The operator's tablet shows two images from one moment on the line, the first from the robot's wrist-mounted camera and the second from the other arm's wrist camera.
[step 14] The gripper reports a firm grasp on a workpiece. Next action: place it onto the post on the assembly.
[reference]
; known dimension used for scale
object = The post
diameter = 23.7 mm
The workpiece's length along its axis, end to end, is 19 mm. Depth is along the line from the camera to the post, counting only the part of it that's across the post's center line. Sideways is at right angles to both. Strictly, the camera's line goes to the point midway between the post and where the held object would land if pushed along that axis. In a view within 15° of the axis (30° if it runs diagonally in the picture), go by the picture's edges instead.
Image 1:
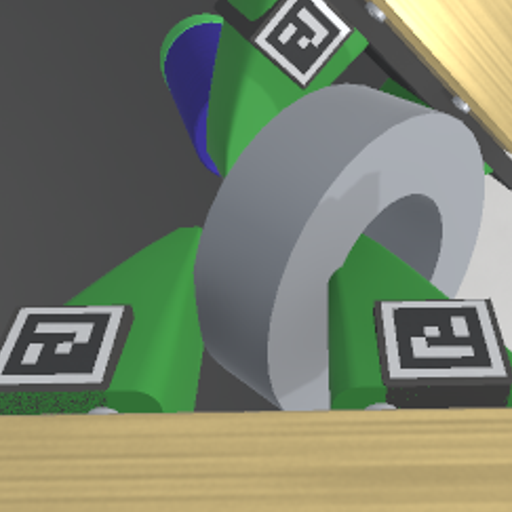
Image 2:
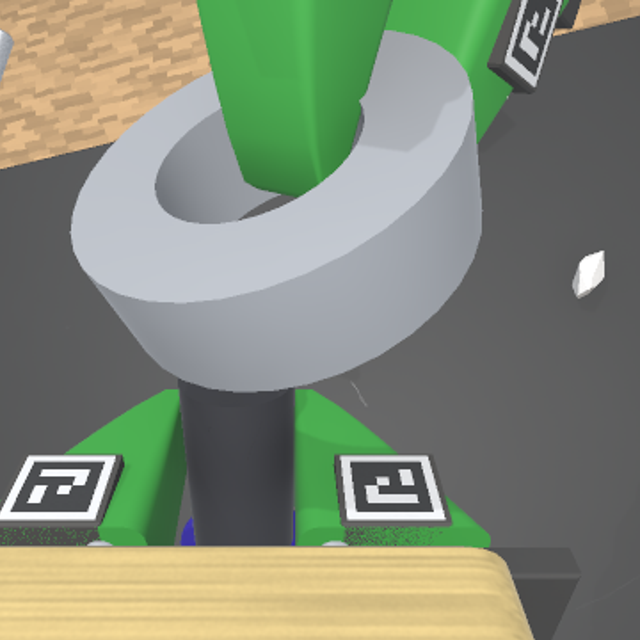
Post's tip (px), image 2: (236,376)
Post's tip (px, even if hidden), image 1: (292,213)
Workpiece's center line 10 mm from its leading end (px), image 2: (274,198)
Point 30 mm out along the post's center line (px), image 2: (229,226)
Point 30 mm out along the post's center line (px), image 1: (334,288)

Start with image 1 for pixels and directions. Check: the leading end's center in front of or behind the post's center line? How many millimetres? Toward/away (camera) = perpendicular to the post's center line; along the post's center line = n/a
13 mm in front
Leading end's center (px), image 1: (314,238)
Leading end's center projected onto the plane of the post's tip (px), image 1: (275,171)
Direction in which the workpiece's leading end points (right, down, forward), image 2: [0.32, 0.54, 0.78]
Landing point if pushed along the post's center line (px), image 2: (292,390)
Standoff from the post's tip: 28 mm
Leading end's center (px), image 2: (294,247)

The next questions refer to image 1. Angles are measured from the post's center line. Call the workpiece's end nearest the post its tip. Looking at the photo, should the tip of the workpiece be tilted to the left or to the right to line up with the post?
To the right.

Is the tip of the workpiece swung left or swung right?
It's swung left.
